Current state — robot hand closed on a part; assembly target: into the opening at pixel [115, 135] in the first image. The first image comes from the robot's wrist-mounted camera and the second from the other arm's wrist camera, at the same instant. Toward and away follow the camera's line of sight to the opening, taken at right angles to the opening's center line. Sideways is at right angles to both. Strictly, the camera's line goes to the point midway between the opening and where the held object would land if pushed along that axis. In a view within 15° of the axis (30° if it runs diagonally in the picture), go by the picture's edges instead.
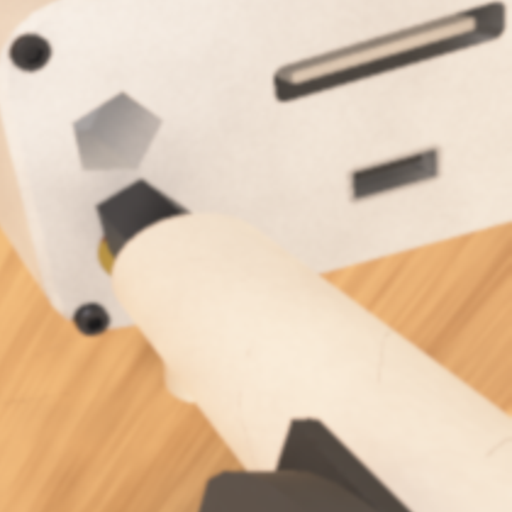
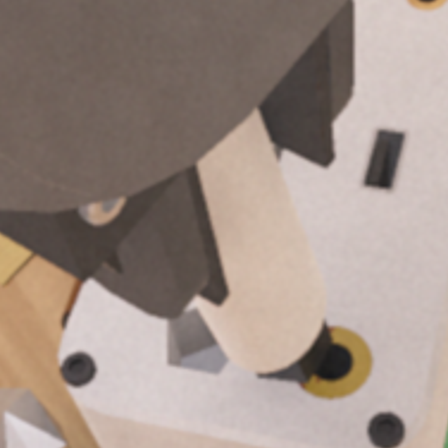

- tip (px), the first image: (136, 217)
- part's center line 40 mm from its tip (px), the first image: (362, 440)
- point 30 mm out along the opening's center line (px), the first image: (283, 266)
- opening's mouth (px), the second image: (203, 337)
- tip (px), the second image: (291, 349)
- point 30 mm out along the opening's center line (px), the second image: (170, 230)
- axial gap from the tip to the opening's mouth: 0.9 mm
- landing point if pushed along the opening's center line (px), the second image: (291, 352)
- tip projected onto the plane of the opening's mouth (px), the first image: (132, 213)

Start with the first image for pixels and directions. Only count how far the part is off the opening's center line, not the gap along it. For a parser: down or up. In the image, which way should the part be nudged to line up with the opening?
up

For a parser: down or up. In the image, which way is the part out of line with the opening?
down

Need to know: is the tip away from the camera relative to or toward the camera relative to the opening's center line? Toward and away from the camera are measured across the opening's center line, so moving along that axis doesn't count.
away

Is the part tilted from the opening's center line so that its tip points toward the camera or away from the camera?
away

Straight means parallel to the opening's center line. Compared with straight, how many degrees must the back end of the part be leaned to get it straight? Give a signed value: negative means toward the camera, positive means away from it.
+7°

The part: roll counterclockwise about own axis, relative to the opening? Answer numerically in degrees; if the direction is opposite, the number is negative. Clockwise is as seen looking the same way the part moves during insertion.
2
